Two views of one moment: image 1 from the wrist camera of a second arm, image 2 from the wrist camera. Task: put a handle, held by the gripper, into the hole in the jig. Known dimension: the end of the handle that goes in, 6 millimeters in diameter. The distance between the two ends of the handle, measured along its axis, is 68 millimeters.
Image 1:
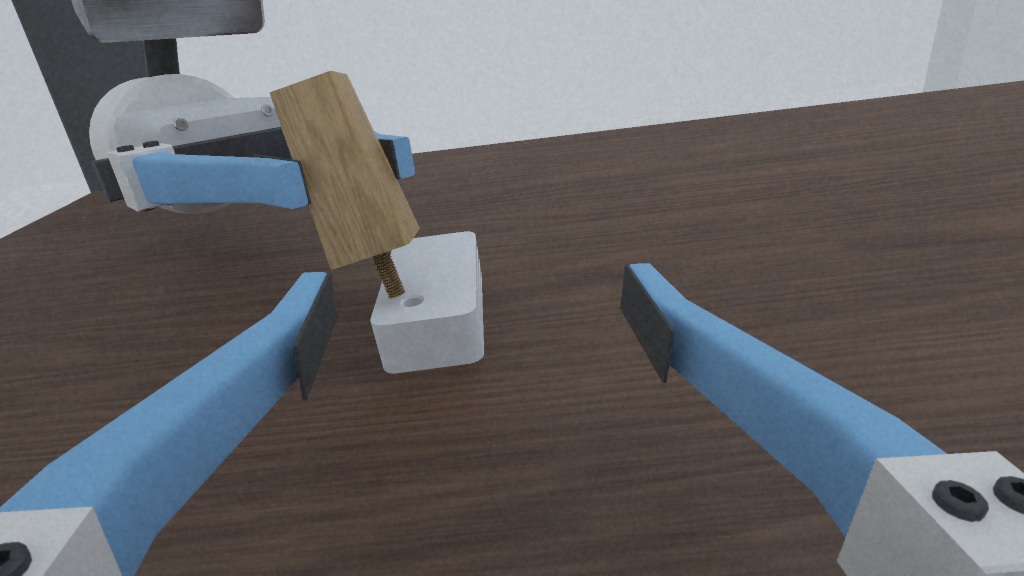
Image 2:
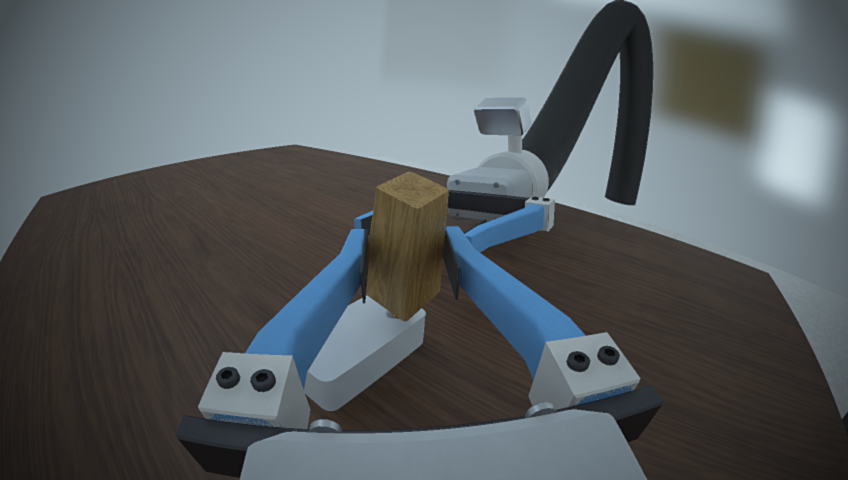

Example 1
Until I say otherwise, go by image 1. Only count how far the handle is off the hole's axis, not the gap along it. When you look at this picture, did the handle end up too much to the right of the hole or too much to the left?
left
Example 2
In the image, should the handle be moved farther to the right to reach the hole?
Yes
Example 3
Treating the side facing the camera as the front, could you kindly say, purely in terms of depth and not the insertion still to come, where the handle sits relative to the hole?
Behind it
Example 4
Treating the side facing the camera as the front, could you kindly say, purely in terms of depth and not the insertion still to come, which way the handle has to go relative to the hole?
Toward the front
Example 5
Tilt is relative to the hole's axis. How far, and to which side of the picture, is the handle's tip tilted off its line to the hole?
9° to the right
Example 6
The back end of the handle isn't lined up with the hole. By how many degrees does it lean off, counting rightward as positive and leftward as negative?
-9°
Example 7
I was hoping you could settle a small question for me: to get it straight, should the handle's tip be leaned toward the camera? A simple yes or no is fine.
No
